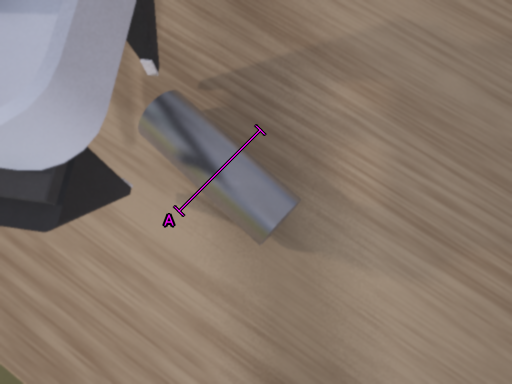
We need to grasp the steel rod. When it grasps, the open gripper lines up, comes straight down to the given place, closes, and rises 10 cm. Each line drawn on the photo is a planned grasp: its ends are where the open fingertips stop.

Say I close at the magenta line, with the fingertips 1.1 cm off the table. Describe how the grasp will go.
It's held firmly, and lifts cleanly.
